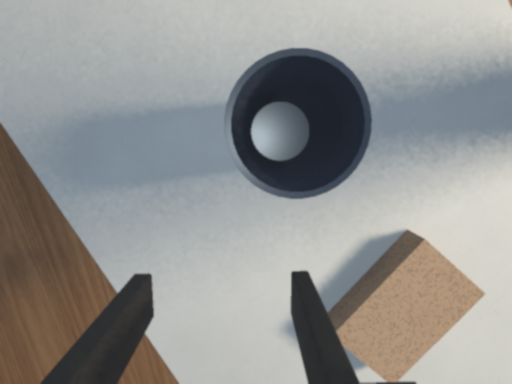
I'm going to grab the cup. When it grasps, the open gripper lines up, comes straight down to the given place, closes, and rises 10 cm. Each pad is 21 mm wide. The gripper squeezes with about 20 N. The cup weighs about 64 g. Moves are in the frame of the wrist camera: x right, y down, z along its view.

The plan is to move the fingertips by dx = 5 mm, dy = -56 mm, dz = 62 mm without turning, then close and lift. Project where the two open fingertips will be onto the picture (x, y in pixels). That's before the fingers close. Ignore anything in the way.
(192, 176) and (288, 175)

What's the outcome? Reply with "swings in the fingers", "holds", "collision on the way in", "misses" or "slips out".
collision on the way in

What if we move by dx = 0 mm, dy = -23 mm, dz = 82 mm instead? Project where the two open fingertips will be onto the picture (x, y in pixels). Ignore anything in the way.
(190, 224) and (278, 223)

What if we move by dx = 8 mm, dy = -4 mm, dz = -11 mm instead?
(165, 293) and (312, 290)

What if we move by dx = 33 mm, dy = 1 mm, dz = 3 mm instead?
(229, 293) and (362, 291)

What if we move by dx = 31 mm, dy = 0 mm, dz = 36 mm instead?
(229, 274) and (338, 272)

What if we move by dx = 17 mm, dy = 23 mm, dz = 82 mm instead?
(214, 291) and (302, 290)

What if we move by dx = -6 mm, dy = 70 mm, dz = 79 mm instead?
(180, 360) and (269, 358)

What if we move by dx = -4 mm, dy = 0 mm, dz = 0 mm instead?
(145, 294) and (282, 292)
